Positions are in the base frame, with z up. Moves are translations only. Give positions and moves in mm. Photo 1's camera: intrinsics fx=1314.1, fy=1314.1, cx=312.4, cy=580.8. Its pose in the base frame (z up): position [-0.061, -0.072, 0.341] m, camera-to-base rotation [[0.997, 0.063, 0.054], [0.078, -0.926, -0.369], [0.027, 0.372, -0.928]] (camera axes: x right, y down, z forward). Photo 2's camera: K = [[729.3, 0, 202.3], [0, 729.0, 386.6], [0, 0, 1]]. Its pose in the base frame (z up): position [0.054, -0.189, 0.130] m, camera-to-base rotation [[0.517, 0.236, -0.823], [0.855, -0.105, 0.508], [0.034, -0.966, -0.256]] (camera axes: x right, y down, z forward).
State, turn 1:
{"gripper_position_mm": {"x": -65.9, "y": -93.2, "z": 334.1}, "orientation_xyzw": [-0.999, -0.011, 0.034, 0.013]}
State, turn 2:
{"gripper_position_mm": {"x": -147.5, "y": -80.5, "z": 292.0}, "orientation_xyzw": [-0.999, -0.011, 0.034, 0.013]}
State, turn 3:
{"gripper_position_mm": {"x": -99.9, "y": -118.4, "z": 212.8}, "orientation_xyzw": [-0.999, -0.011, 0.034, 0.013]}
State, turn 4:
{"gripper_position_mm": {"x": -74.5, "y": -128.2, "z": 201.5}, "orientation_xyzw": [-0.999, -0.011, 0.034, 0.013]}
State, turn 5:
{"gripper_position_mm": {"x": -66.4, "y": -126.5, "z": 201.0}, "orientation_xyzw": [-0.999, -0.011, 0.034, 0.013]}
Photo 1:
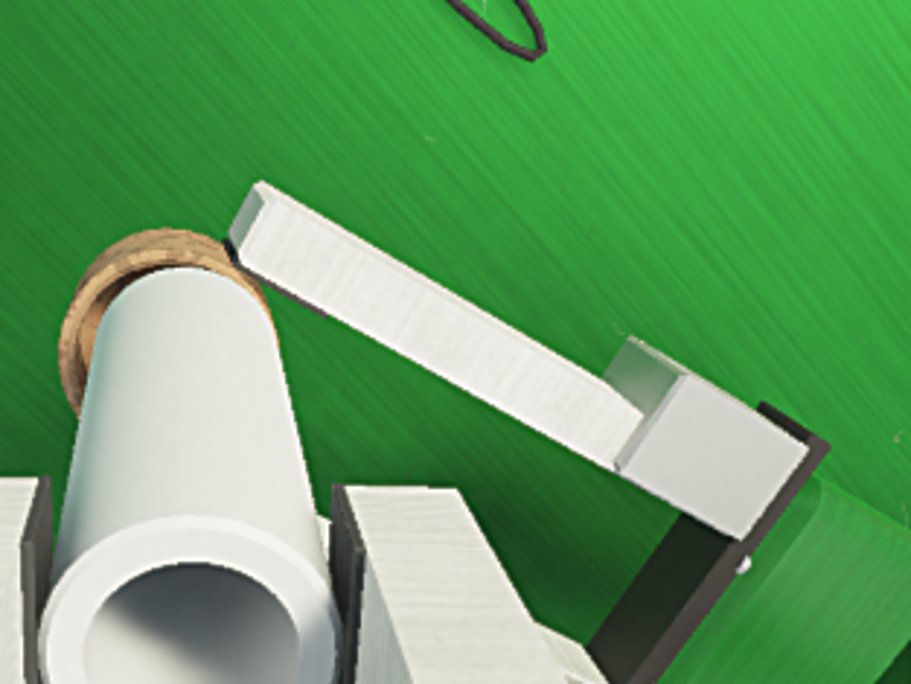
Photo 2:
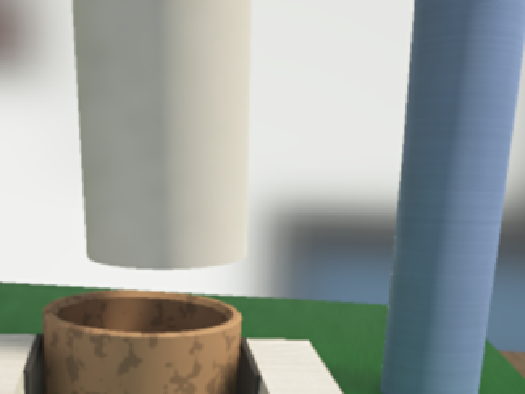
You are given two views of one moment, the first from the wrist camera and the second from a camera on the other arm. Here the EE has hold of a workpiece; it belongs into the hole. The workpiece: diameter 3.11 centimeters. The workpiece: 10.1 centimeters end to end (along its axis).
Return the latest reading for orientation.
[-0.999, -0.011, 0.034, 0.013]
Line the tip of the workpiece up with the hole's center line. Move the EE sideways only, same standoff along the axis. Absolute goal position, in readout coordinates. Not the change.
{"x": -69.1, "y": -130.0, "z": 201.1}
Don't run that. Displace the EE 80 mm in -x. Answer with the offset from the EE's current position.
{"x": -80.0, "y": 0.0, "z": 0.0}
